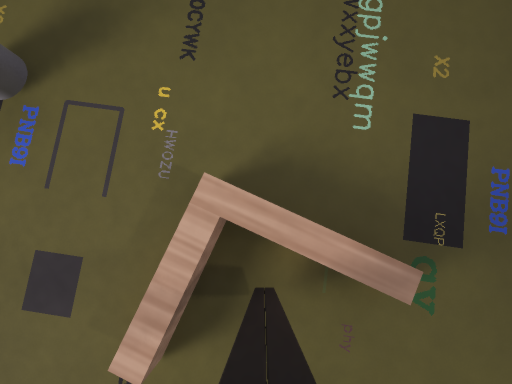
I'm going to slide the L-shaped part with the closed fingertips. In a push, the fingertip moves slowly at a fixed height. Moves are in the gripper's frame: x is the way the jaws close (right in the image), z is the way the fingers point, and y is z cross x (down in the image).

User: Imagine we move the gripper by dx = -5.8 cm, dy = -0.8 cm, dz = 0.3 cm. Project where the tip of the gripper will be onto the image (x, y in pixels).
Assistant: (148, 283)

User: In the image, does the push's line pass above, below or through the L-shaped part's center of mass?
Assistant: Below it

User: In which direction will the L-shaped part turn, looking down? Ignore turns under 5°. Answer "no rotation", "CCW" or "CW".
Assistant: CW
